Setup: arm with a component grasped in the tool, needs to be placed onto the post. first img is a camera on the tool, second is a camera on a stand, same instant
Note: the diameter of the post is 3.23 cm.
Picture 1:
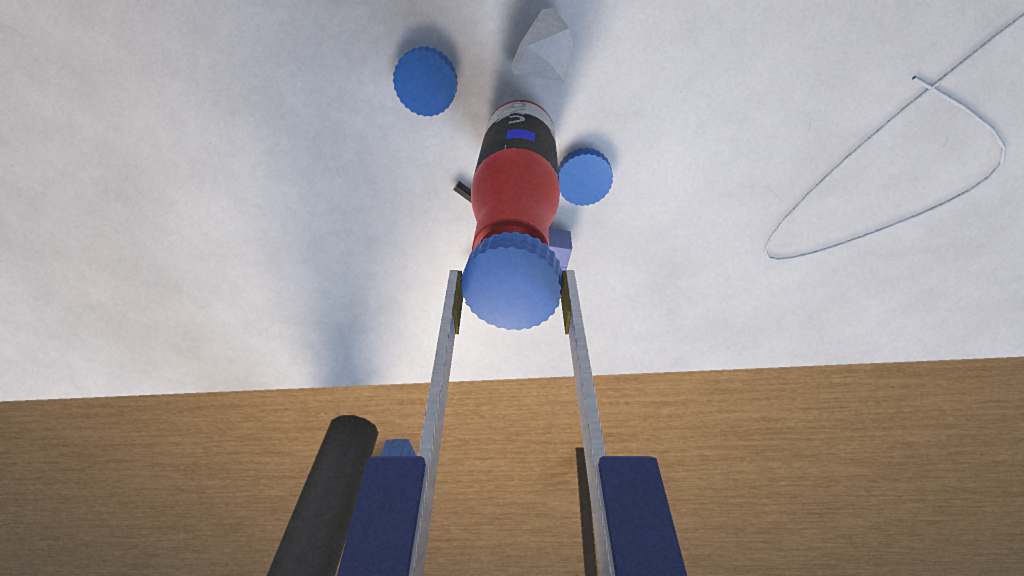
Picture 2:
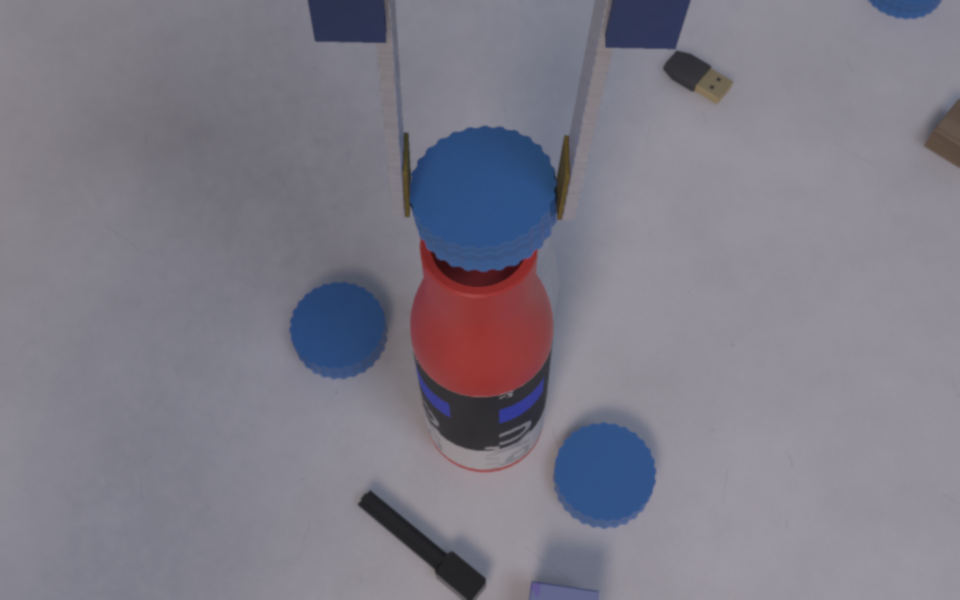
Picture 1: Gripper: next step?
Tilt the component's tail end 5° right and 3° away from the camera, pivoting on its leading end. Move the component 2.2 mm left and 1.2 mm away from the camera. Then push it straight on.
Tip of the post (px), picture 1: (510, 253)
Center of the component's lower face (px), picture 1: (514, 274)
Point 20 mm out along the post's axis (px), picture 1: (507, 282)
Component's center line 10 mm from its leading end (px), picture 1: (510, 289)
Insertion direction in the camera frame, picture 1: [0.05, -0.62, 0.78]
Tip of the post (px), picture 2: (478, 243)
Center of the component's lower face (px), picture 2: (486, 209)
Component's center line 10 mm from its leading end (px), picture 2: (482, 187)
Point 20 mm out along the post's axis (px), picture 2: (477, 205)
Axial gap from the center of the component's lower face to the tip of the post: 16.2 mm
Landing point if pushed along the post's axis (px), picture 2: (486, 240)
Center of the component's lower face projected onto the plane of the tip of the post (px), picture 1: (515, 251)
